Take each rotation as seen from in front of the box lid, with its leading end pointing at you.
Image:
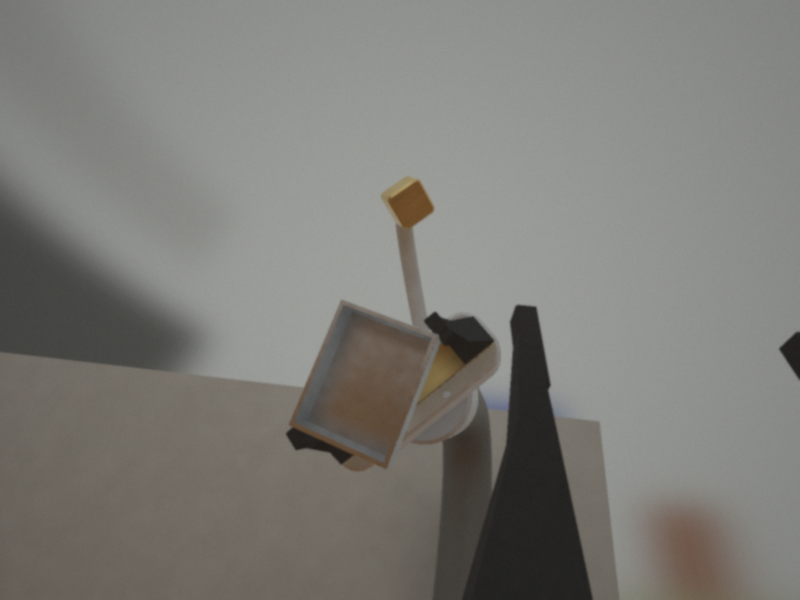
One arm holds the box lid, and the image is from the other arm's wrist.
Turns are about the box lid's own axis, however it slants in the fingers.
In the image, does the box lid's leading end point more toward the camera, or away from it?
toward

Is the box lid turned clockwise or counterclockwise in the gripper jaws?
counterclockwise

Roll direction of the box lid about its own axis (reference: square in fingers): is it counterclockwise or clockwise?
counterclockwise
